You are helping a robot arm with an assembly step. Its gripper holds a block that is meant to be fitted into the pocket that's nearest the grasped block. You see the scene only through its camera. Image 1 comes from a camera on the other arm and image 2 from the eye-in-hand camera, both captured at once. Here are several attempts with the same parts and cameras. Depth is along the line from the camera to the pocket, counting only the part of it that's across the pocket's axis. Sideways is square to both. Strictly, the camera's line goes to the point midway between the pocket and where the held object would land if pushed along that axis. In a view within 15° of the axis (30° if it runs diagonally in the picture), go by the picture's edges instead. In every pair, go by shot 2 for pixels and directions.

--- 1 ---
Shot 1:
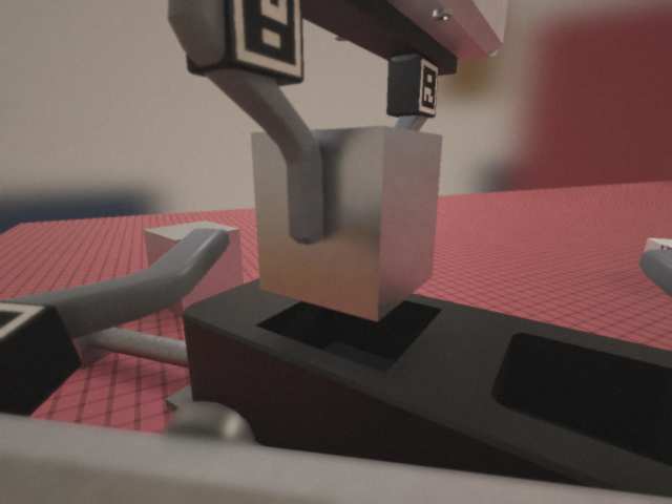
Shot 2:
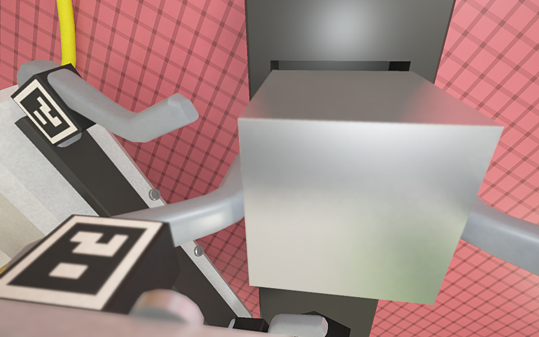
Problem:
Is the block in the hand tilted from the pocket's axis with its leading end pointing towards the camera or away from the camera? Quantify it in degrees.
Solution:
0°
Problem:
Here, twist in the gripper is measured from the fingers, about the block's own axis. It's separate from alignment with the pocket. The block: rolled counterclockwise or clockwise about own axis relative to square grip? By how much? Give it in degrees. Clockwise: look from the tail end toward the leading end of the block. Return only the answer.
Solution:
0°
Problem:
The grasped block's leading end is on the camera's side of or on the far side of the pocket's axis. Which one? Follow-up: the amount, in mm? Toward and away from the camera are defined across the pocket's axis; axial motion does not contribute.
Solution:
camera's side, 1 mm
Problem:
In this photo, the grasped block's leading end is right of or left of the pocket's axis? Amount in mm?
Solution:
0 mm
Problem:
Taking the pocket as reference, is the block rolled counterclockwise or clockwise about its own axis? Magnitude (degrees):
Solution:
0°

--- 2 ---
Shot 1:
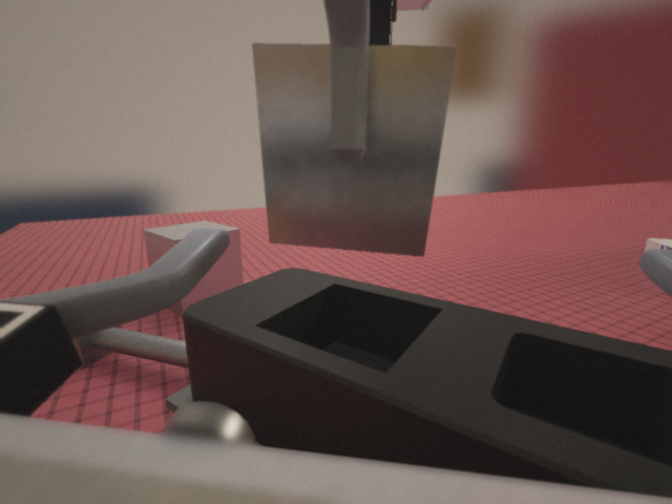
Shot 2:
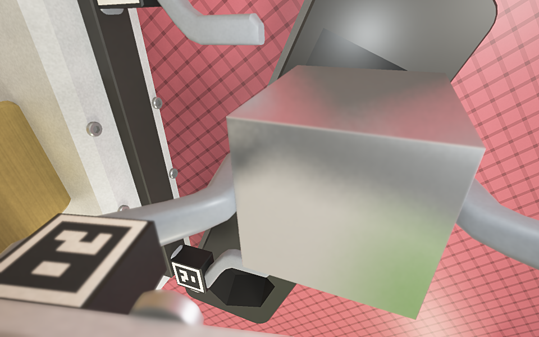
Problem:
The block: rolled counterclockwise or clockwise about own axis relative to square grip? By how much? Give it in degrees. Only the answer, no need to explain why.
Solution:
0°
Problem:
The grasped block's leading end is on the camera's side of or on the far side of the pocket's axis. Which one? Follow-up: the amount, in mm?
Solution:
0 mm
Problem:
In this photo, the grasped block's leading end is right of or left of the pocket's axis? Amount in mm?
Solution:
right, 1 mm
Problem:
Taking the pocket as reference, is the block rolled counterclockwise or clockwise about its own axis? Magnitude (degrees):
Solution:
counterclockwise, 25°

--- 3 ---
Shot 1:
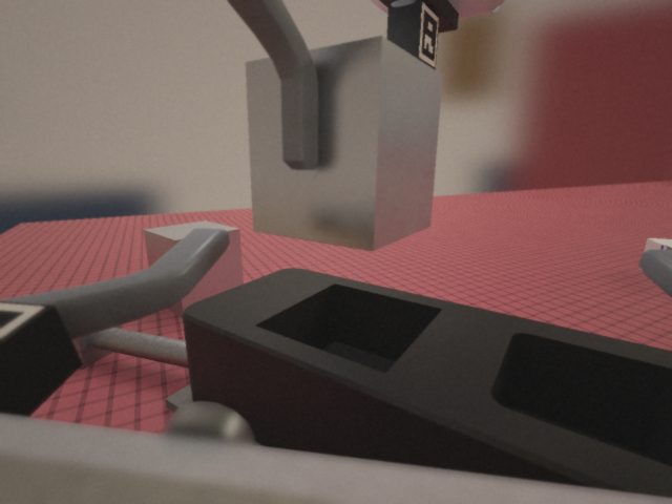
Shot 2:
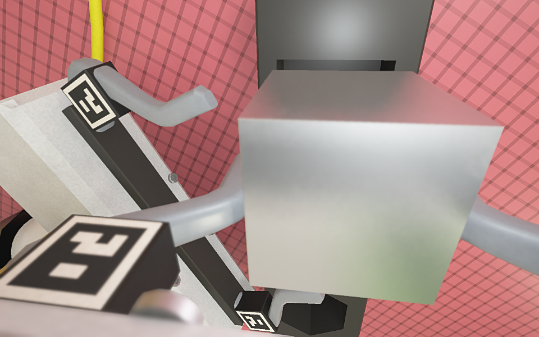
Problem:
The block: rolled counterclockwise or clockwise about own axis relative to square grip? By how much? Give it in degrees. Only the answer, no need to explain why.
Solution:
0°
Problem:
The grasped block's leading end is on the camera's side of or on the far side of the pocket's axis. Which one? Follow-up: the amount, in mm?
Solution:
camera's side, 3 mm
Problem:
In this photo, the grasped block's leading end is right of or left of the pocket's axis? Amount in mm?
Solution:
right, 1 mm
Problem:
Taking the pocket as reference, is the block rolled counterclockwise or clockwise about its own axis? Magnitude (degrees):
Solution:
0°

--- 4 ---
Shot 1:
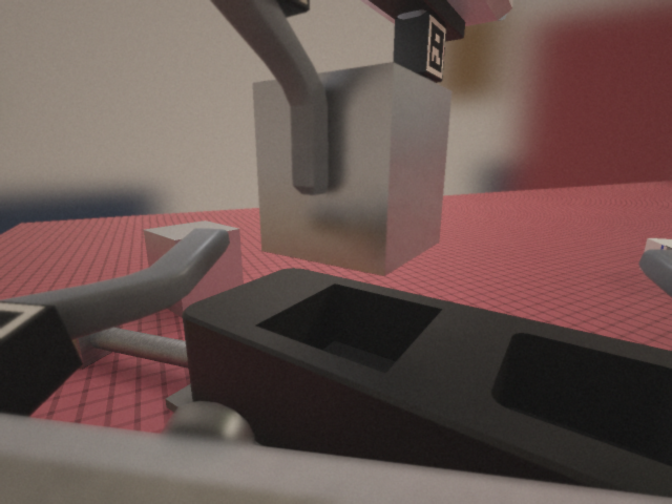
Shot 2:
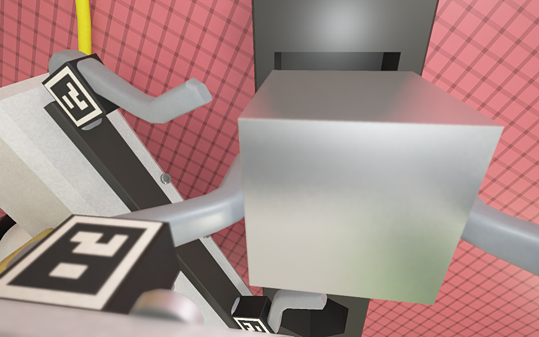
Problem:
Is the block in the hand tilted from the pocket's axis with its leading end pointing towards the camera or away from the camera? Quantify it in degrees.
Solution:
0°
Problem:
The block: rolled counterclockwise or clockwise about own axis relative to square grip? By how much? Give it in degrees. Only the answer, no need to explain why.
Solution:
0°
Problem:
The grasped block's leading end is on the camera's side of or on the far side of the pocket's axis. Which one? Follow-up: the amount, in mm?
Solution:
0 mm
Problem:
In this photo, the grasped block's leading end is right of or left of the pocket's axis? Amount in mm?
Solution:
0 mm
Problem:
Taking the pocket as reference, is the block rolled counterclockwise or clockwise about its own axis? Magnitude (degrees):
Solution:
0°

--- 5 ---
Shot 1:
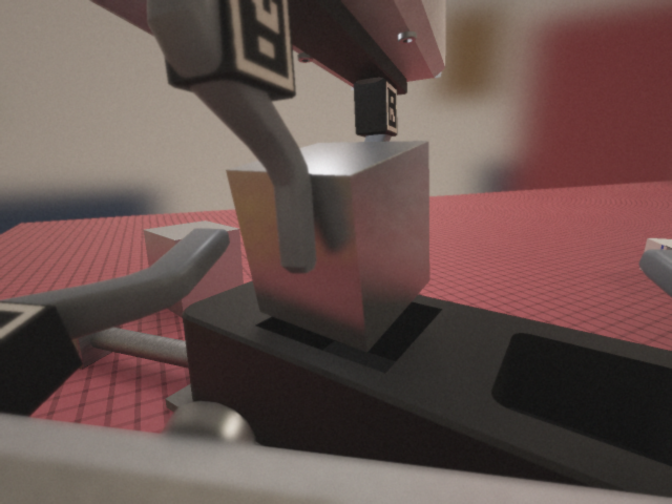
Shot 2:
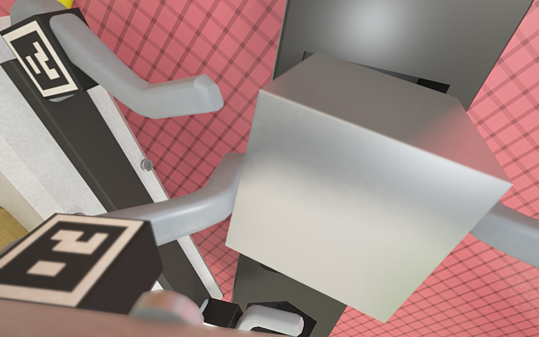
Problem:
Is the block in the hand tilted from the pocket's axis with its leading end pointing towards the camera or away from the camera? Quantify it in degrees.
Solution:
away, 6°
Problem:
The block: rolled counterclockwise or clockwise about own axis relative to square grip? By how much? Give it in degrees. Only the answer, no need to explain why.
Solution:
clockwise, 15°
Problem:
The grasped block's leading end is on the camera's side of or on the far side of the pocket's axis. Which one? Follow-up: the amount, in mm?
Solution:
camera's side, 2 mm
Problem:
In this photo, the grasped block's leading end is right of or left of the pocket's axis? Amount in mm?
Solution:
right, 1 mm
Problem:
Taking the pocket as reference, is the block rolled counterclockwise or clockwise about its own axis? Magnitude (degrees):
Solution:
clockwise, 3°
